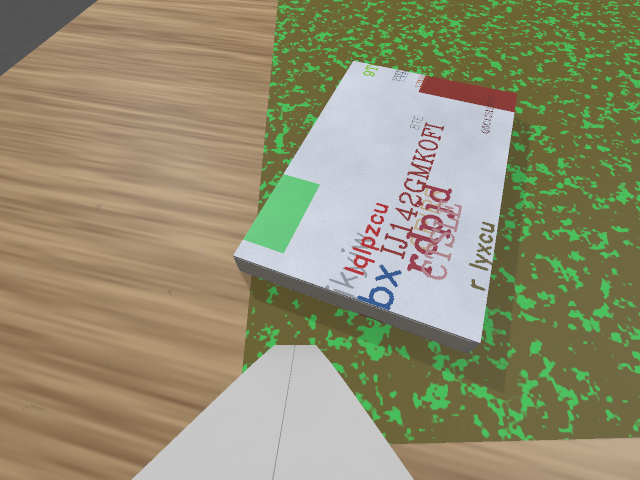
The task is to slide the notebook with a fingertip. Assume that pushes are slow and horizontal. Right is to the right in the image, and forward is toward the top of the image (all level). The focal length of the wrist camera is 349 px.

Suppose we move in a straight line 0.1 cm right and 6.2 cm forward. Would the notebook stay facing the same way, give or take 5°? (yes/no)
no

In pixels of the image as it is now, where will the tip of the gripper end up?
[303, 203]

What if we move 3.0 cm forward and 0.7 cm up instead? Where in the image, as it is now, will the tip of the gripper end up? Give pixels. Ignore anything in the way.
[297, 261]
